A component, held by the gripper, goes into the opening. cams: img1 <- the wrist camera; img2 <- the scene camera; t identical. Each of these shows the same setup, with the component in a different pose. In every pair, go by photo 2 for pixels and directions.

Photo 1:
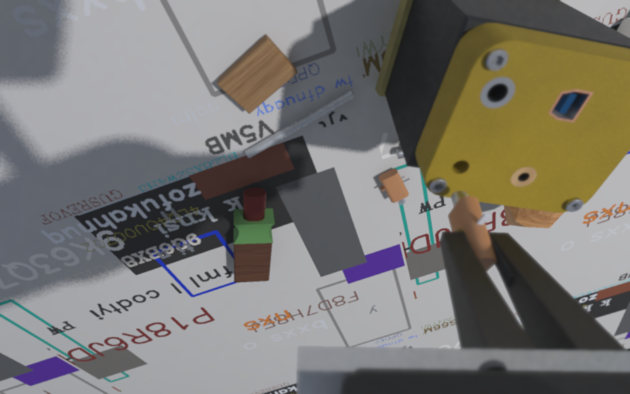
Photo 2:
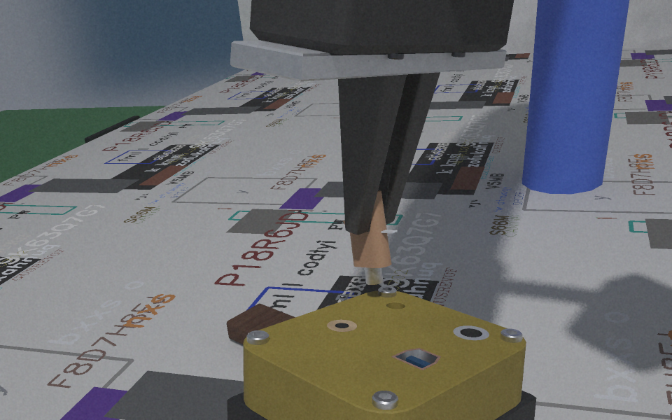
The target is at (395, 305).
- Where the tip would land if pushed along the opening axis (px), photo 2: (374, 299)

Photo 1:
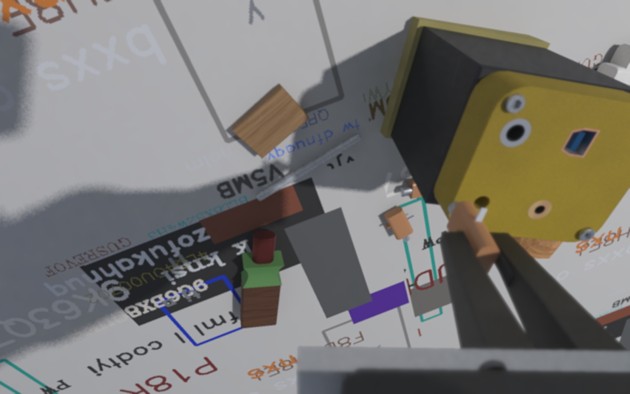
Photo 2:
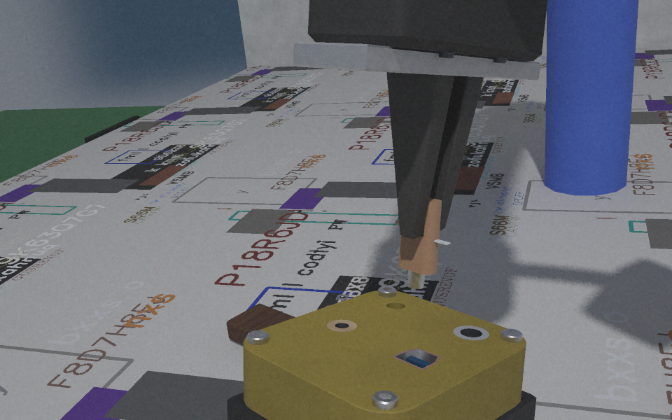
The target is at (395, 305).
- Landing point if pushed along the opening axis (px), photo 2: (415, 295)
